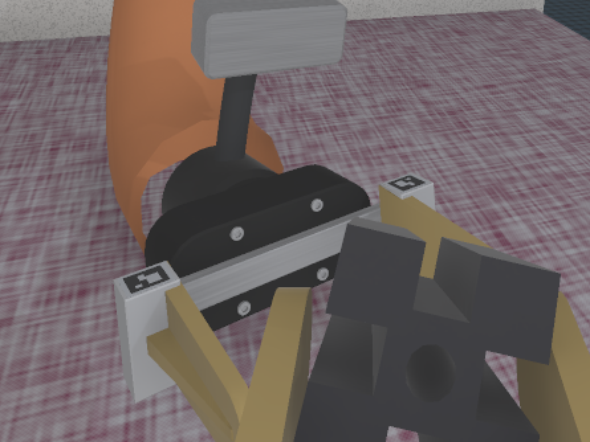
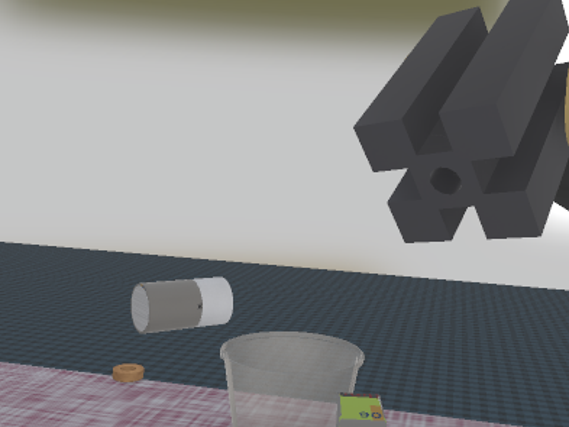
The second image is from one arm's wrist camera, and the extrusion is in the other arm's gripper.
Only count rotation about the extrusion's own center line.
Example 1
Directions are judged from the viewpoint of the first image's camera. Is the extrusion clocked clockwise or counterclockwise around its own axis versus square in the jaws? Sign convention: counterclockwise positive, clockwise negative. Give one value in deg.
-11
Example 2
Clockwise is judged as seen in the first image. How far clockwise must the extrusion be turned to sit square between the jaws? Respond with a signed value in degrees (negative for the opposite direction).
-11
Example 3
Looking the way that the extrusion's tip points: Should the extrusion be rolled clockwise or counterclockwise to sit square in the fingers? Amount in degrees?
Counterclockwise, 11°
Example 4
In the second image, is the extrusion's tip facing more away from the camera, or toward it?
Toward
